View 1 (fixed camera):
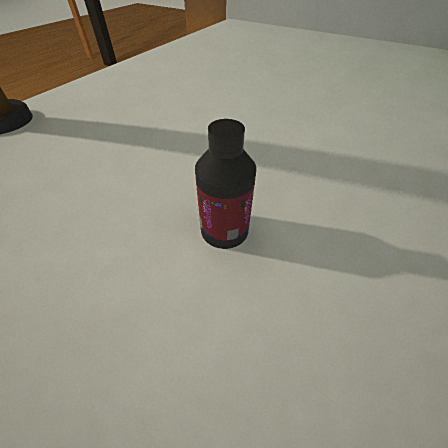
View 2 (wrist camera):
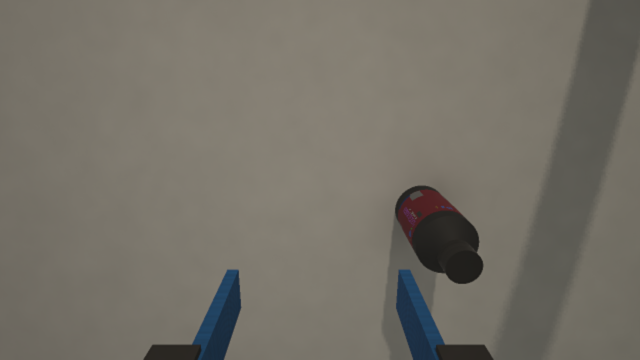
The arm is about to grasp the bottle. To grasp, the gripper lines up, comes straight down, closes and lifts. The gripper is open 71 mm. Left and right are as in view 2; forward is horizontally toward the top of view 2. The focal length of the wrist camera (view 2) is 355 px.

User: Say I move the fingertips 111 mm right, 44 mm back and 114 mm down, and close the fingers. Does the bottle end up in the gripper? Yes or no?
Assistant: Yes

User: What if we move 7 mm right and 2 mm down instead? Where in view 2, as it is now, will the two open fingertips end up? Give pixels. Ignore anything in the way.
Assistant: (257, 284) and (411, 284)

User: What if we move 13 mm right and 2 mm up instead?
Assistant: (268, 289) and (425, 289)

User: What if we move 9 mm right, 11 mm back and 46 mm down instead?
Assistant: (273, 258) and (394, 258)
